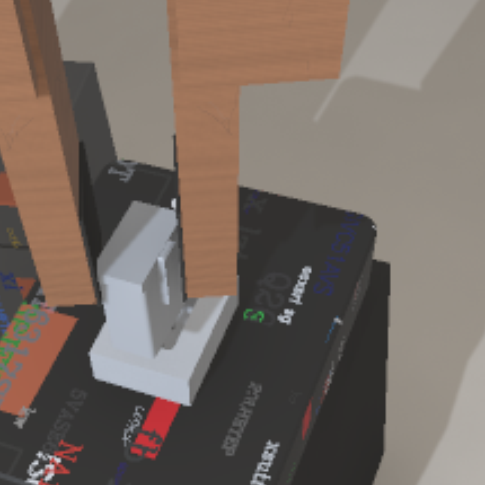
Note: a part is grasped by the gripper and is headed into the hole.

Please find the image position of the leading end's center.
(150, 322)
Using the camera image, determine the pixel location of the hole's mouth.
(164, 313)
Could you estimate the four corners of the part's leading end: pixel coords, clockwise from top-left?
(145, 286), (188, 298), (154, 361), (110, 347)
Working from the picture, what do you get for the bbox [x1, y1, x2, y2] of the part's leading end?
[110, 286, 188, 361]
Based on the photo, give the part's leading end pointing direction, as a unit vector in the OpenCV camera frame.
[0.11, 0.53, 0.84]
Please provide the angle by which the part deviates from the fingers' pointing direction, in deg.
9°
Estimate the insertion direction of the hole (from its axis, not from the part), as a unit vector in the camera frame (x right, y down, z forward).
[0.09, 0.52, 0.85]
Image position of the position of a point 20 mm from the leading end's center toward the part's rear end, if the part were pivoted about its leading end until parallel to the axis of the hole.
(140, 243)
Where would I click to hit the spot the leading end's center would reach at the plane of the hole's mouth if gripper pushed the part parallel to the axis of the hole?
(153, 353)
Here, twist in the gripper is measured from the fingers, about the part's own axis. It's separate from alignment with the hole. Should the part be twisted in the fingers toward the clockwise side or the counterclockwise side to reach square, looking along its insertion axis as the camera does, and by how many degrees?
the counterclockwise side, 25 degrees
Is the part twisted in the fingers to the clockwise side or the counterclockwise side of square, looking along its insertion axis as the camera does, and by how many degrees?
the clockwise side, 25 degrees
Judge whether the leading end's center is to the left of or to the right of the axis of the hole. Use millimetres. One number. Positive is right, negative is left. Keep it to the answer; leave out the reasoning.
-2.9
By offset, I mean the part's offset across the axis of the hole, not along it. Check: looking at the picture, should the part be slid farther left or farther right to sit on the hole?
Farther right
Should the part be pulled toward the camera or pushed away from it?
pushed
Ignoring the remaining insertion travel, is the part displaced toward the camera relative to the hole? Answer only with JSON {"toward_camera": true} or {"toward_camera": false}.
{"toward_camera": true}
